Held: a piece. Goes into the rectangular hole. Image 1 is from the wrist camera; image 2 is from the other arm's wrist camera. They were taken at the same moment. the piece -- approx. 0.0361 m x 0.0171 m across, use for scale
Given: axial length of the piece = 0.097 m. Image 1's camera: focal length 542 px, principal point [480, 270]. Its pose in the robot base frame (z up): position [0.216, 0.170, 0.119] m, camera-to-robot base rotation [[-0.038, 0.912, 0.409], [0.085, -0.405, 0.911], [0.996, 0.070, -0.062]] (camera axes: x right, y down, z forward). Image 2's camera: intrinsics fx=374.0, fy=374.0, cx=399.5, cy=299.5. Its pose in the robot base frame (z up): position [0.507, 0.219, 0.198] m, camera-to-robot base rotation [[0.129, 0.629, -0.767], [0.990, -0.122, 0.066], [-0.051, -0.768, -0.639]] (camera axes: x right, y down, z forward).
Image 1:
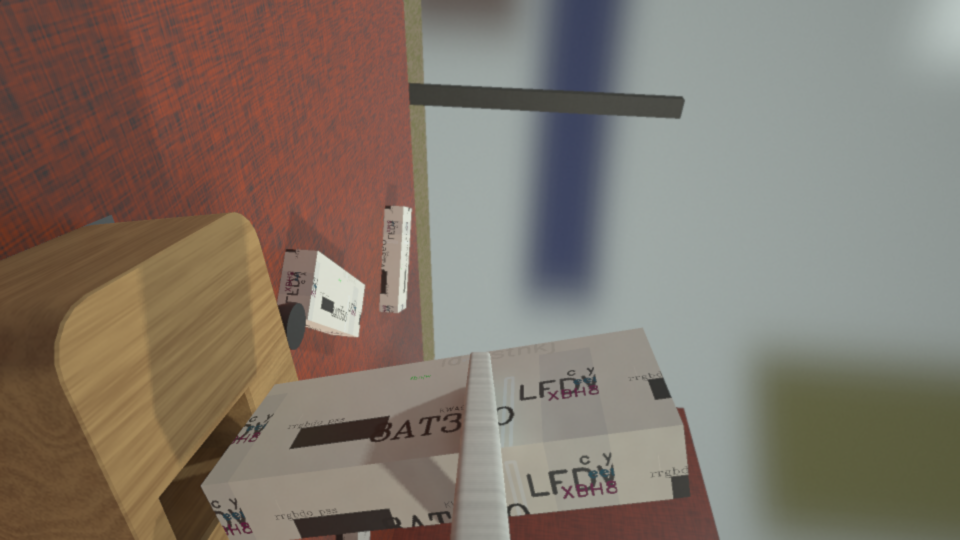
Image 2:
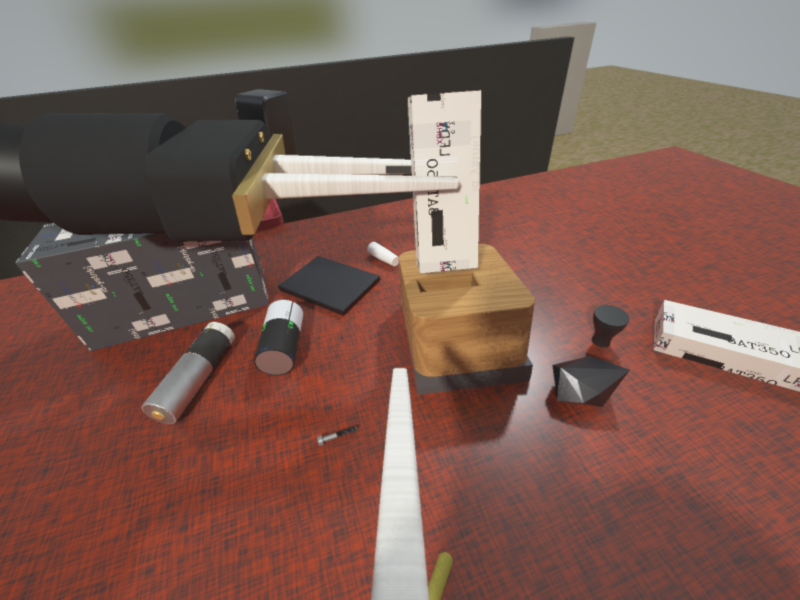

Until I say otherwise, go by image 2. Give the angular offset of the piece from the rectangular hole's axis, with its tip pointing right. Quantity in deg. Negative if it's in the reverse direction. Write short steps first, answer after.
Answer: Tip at [446, 265]
50 mm back along its center line: [444, 185]
If it were straight, that would be at [446, 186]
The difference has a component of 1.2 px left
At about 1.75 px/mm, that's 1.2 / 1.75 = 0.7 mm
Its tail end leans asin(0.7 / 50) = 1° that way, so its tip points right
Answer: 1
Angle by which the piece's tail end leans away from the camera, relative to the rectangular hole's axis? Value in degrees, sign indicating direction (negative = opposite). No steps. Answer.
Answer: 6
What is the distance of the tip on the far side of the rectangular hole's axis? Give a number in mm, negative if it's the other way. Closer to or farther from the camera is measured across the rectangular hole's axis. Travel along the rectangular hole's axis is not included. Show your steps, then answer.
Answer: Image 2: tip at [446, 265], rectangular hole at [447, 281]
Image 1: tip at [255, 456], rectangular hole at [222, 467]
Let g be the gap along the axis, d the offset away from image 2's camera, and s the offset to the right in image 2
s ≈ -0.6 mm
In image 2 it looks 10.0 mm out along the axis: 0.88 g + 0.48 d = 10.0
In image 1 it looks -2.3 mm across the axis (down is positive): -0.87 d - 0.5 s = -2.3
Solving: g = 9.7 mm, d = 3.0 mm
Answer: 3.0
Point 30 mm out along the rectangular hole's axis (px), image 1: [338, 464]
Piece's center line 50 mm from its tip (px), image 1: [455, 430]
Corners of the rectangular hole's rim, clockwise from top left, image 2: [416, 277], [472, 272], [479, 285], [420, 291]
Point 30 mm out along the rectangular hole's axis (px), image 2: [447, 237]
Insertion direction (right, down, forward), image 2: [0.07, 0.85, 0.51]
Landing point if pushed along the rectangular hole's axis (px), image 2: [446, 279]
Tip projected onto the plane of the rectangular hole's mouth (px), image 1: [218, 458]
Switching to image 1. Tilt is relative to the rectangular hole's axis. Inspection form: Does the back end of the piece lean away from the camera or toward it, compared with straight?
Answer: The back end leans 4° toward the camera.
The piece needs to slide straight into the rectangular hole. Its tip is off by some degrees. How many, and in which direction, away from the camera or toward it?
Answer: 4 degrees, away from the camera.
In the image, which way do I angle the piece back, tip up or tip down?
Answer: Tip up
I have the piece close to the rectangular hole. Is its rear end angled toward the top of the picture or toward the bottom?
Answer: Top
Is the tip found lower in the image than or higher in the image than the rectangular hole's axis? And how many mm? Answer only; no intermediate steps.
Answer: Higher, 2.3 mm
